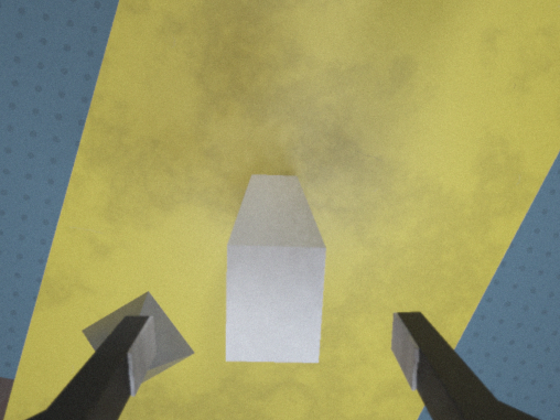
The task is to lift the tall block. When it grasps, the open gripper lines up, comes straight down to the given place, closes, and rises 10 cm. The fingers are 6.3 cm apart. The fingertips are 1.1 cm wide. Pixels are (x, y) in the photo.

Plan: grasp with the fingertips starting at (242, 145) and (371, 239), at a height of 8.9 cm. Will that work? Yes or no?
No
